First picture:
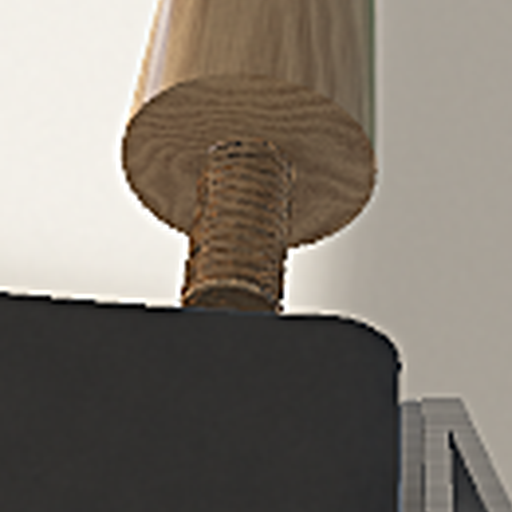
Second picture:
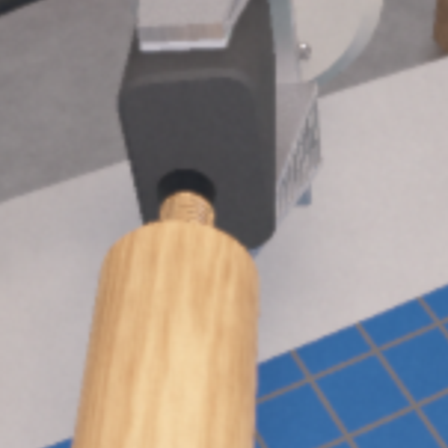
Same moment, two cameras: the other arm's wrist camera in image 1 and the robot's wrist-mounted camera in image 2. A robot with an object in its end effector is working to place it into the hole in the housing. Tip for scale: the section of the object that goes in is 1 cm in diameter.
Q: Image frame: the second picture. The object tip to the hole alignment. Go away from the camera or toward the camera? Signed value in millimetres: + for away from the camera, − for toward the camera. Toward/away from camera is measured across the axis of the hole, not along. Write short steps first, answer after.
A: The second picture: tip at (186, 213), hole at (185, 193)
The first picture: tip at (229, 316), hole at (221, 365)
Let g be the gap along the axis, d the offset away from the second picture's camera, and s the offset to the right in the second picture
s ≈ 0.6 mm
In the second picture it looks 3.7 mm out along the axis: 0.6 g + 0.8 d = 3.7
In the first picture it looks 0.1 mm across the axis (right is positive): 0.94 d + 0.35 s = 0.1
Solving: g = 6.3 mm, d = -0.1 mm
So: 0.1
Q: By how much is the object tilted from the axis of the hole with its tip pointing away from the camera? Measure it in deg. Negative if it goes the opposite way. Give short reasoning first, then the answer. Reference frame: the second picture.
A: If it were straight, the object would be seen about 38° from end-on
It's seen about 37° from end-on
Its back end leans 38 - 37 = 1° toward the camera, so its tip points away from the camera
So: 1
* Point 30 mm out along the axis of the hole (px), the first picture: (251, 138)
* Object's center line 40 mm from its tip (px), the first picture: (263, 45)
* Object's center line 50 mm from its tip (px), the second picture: (165, 420)
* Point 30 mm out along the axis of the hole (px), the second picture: (173, 300)
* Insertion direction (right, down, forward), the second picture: [0.03, -0.61, 0.79]
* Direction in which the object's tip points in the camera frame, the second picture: [0.03, -0.61, 0.79]
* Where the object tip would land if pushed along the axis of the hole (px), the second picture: (189, 193)
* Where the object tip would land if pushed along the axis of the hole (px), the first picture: (222, 369)
